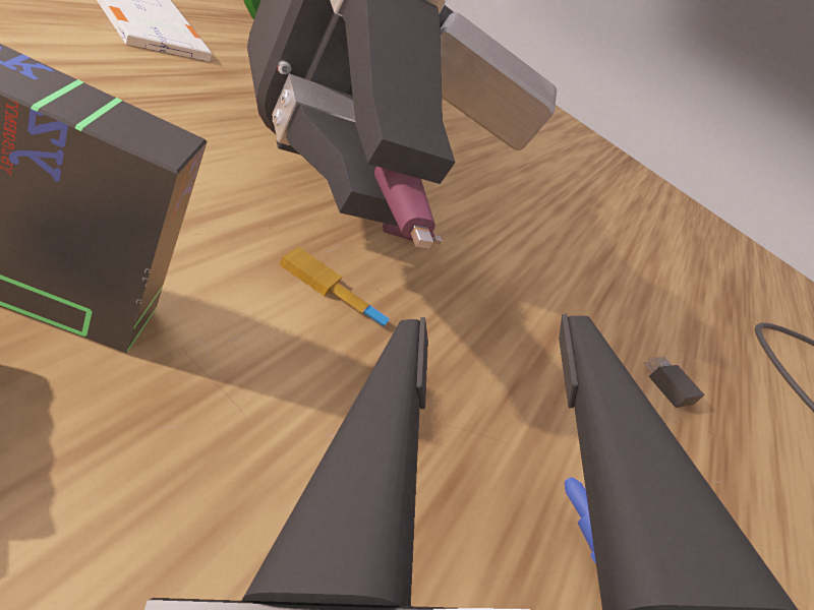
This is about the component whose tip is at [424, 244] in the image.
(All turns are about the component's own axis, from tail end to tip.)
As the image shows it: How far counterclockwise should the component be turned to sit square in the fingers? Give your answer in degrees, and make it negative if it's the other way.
-3
